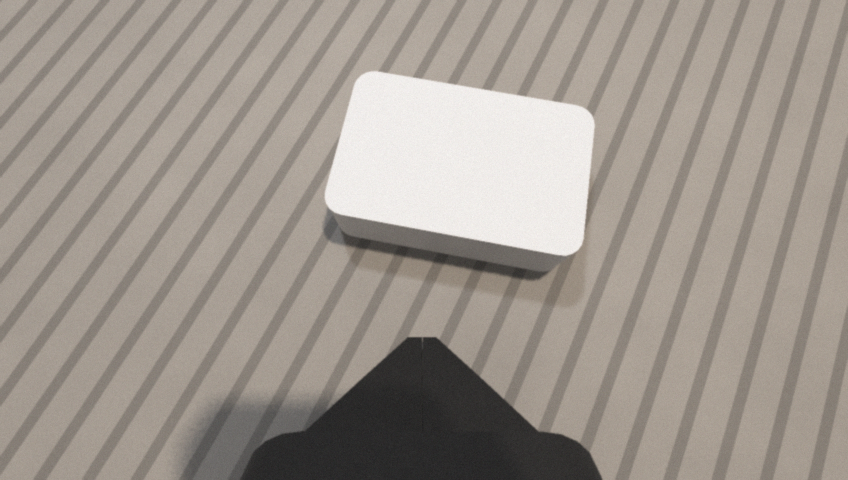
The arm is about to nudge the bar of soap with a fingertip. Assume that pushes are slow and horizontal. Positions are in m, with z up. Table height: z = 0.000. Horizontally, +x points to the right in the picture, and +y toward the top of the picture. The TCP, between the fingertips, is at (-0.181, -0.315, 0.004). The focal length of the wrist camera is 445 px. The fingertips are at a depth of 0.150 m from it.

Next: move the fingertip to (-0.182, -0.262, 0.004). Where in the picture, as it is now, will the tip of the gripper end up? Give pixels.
(419, 199)

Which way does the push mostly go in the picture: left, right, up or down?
up

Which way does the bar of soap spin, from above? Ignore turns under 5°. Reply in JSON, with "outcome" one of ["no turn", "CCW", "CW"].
{"outcome": "CW"}
